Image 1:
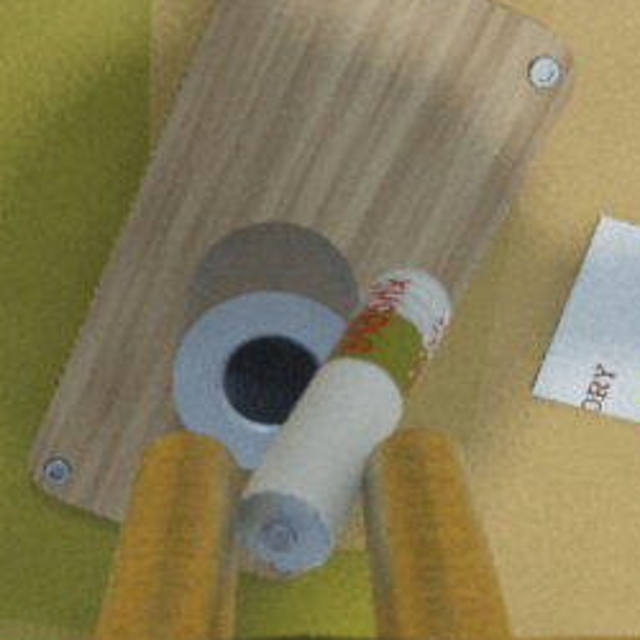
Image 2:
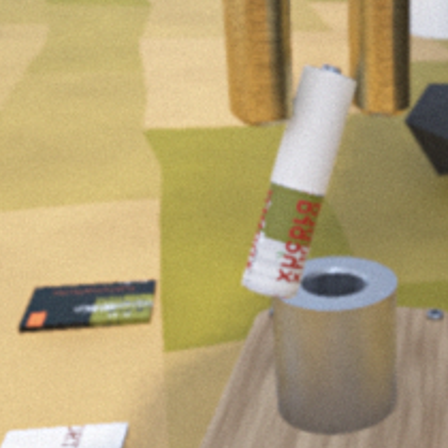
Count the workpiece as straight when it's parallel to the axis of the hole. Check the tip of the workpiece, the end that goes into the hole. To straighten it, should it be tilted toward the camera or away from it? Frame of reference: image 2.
Away from it
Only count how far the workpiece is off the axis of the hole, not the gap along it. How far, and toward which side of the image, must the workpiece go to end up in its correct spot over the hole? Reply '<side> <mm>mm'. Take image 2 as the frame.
right 13.2mm
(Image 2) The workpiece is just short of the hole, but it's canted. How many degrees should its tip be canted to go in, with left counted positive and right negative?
-17°
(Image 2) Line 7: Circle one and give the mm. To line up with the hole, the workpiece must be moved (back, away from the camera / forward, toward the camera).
Back, away from the camera, 18.8 mm
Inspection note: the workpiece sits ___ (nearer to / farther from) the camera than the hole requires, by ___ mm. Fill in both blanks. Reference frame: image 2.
Nearer to, 18.8 mm
